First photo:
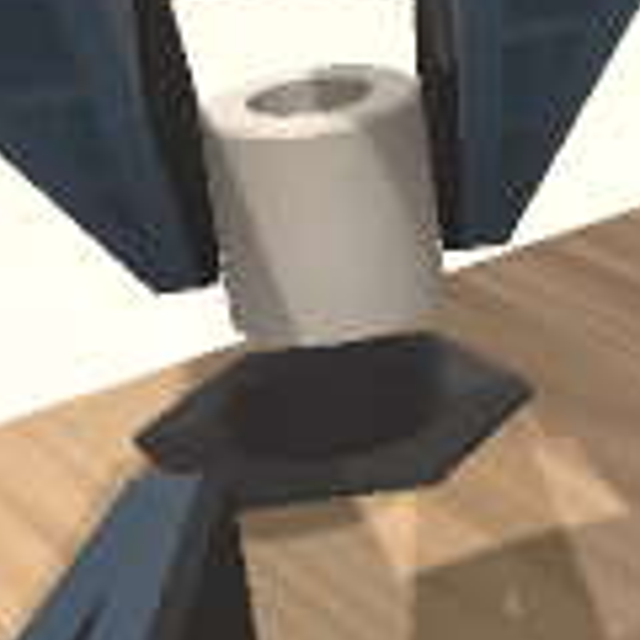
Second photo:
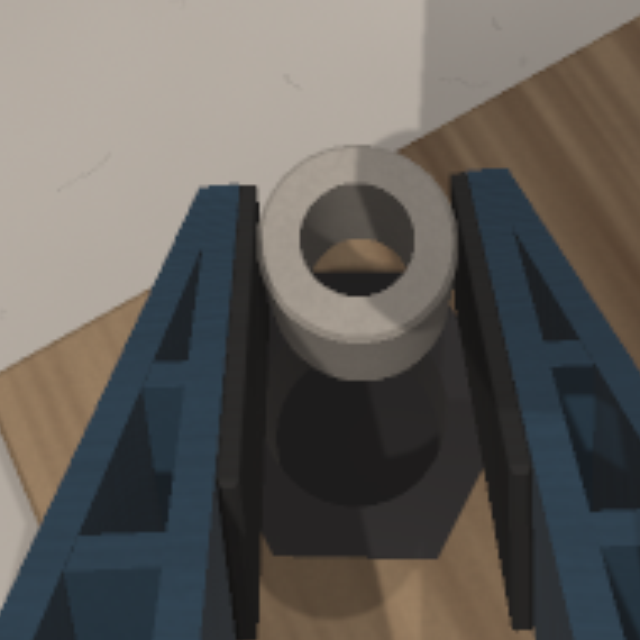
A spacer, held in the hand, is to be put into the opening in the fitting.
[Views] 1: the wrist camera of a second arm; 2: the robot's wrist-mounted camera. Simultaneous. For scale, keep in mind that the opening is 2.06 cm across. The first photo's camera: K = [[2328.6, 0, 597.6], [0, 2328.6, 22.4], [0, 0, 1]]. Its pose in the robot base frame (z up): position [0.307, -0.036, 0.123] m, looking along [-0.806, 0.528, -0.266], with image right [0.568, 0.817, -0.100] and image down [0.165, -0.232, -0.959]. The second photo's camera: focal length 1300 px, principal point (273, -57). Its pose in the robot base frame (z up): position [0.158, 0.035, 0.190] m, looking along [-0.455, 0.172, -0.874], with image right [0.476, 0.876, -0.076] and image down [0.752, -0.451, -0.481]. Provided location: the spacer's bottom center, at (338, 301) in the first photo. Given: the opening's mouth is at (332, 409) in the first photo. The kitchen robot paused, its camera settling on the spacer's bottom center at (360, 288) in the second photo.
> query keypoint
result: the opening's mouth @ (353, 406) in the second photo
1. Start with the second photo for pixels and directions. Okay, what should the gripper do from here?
Shift the spacer 1 mm left and 12 mm toward the bottom of the picture. Then guide it straight in.

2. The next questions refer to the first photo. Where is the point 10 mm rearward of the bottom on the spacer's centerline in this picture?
(323, 198)

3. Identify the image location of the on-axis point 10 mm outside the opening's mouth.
(317, 303)

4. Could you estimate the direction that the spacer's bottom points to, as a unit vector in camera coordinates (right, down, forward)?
[0.10, 0.96, 0.27]

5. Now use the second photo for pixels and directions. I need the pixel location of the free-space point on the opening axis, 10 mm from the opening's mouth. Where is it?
(351, 390)

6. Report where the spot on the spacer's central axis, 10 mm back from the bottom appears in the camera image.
(358, 265)

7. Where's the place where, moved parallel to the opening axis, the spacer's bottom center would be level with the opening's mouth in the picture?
(361, 300)

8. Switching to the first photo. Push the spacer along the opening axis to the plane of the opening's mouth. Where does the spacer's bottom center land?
(345, 354)
